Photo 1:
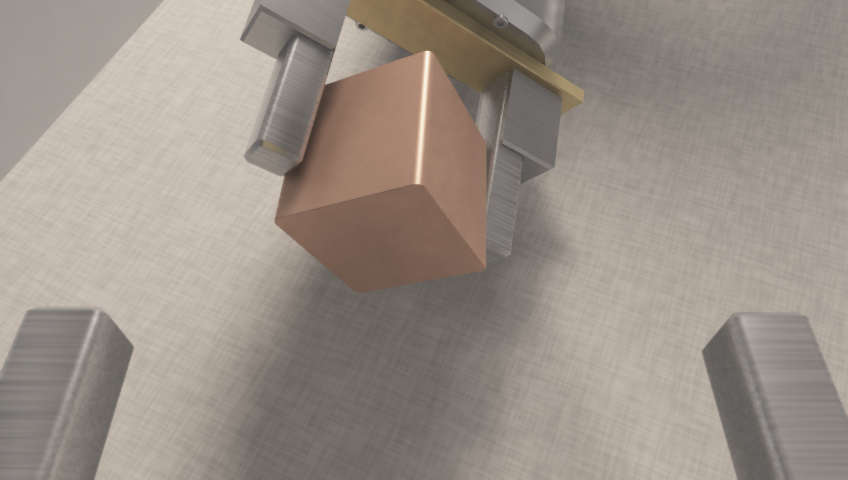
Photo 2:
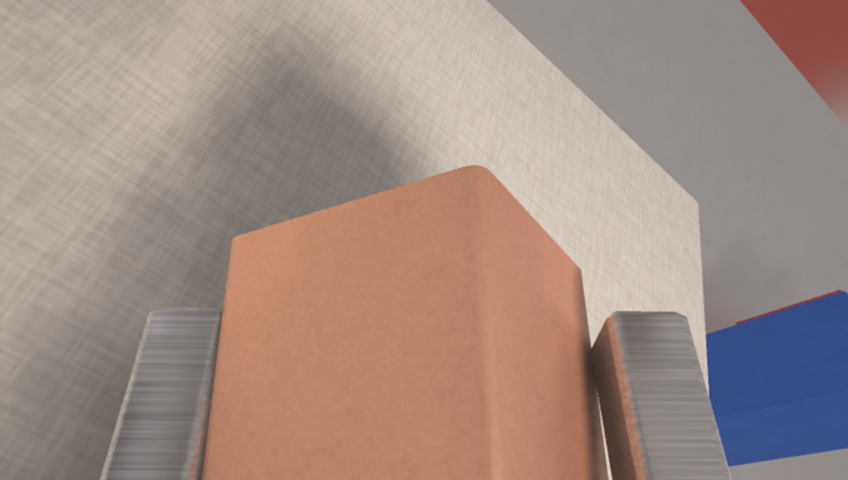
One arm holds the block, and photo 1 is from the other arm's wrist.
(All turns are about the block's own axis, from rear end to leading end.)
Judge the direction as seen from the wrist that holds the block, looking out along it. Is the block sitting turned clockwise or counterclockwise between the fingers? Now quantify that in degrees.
30° counterclockwise
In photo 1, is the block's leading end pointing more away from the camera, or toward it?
toward
